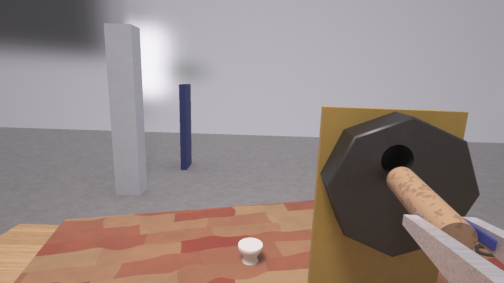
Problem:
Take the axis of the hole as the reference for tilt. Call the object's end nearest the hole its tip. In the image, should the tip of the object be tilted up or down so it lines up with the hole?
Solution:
down
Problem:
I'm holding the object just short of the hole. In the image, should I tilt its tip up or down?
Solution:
Down
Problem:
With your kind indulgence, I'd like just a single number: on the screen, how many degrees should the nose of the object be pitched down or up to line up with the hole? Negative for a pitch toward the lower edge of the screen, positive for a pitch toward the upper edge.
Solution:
-5°
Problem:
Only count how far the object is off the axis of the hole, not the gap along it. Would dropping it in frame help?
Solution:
No
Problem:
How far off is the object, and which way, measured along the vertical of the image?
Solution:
10 mm toward the bottom
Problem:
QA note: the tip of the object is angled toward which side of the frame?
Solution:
Right
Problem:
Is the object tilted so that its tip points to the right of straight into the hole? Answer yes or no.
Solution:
yes
